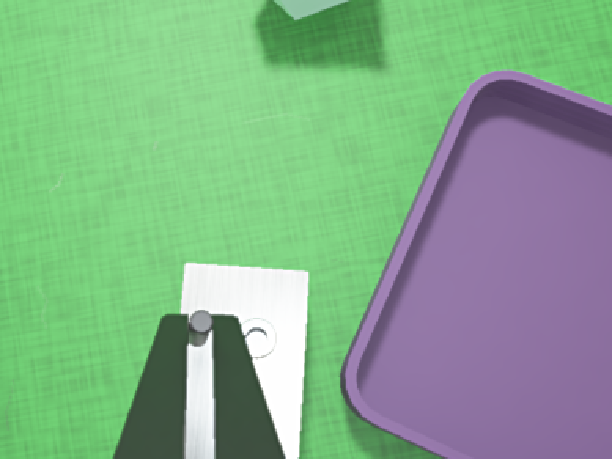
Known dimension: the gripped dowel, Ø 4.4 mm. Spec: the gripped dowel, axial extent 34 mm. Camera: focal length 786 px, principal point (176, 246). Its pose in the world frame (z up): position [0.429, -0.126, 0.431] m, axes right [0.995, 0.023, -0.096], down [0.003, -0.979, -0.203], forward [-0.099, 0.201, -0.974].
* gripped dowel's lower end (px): (197, 337)
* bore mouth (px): (256, 337)
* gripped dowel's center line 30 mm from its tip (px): (201, 323)
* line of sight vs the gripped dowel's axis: 5 deg
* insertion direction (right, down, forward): [0.10, 0.20, 0.97]
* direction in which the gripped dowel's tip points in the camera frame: [0.00, 0.20, 0.98]

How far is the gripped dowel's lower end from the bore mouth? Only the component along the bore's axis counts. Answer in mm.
Hard to tell from nearly end-on: about 0 to 8 mm. A side view would help.
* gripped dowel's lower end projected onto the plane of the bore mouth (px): (198, 339)
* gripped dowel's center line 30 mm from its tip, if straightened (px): (185, 323)

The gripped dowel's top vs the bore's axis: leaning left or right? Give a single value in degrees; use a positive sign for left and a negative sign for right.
-5

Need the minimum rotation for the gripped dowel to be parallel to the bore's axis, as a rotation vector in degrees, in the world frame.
[0, -5, 0]

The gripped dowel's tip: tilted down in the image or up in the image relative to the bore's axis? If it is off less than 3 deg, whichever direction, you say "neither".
neither

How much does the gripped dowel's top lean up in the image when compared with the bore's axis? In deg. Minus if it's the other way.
0

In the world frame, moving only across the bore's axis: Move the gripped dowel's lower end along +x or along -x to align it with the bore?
+x

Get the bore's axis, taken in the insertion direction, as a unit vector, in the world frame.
[0.00, 0.00, -1.00]
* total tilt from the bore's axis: 5 deg
